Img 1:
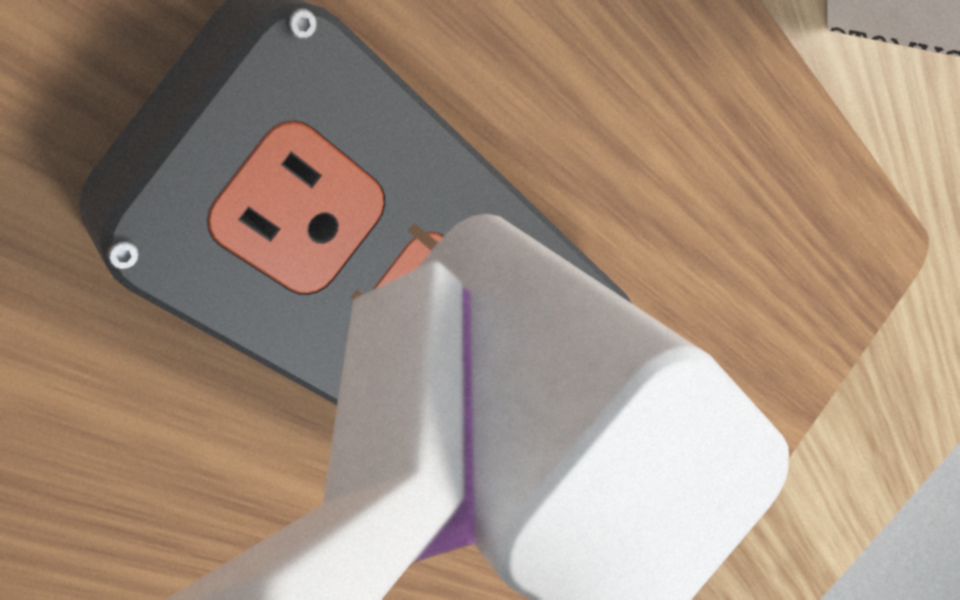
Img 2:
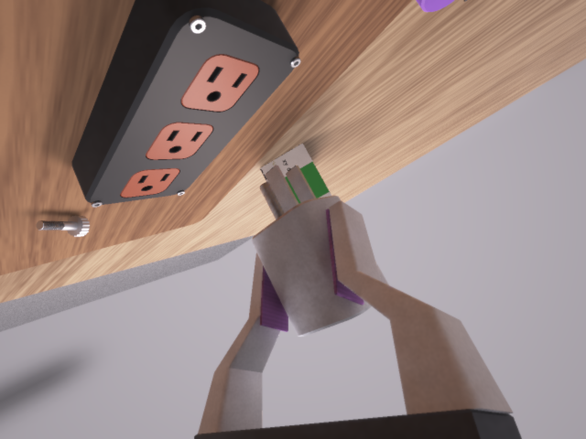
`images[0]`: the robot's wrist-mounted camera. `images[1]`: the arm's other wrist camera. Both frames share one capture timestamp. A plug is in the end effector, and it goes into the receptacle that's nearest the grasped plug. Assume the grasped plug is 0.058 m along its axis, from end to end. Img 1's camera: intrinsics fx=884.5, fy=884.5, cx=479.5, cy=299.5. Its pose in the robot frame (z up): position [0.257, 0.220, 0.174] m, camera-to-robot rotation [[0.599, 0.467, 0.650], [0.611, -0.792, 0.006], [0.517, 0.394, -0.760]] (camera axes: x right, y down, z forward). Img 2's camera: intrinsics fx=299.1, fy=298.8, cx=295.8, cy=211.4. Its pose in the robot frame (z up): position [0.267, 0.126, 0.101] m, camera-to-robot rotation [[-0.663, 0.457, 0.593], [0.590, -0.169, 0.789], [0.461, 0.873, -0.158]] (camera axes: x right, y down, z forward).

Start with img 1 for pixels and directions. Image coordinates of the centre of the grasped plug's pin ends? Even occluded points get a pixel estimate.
[417, 288]
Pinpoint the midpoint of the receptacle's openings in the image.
[300, 212]
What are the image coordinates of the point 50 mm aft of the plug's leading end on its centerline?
[616, 471]
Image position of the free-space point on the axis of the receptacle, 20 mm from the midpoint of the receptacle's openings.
[343, 249]
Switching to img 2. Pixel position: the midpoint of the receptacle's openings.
[221, 86]
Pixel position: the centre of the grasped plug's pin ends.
[273, 176]
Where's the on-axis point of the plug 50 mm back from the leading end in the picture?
[334, 292]
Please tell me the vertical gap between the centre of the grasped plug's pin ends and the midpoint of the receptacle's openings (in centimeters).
4.36 cm
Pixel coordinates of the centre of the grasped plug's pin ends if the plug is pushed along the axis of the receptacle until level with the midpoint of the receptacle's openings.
[226, 87]
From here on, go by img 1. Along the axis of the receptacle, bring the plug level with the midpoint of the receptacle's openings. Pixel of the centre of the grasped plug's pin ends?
[310, 199]
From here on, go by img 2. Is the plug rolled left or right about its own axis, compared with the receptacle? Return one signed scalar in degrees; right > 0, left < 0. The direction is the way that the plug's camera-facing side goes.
2
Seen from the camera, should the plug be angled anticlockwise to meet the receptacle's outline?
Yes
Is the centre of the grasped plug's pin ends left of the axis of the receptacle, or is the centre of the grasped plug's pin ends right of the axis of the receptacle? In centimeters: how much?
right, 0.18 cm
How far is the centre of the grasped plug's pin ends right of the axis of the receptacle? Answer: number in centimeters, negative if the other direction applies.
0.18
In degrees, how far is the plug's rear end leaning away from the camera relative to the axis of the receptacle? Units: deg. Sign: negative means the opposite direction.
-2
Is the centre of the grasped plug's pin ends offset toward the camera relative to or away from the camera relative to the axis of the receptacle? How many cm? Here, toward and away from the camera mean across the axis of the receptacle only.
away, 0.23 cm
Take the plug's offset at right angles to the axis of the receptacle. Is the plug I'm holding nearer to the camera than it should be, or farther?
It's farther than it should be.
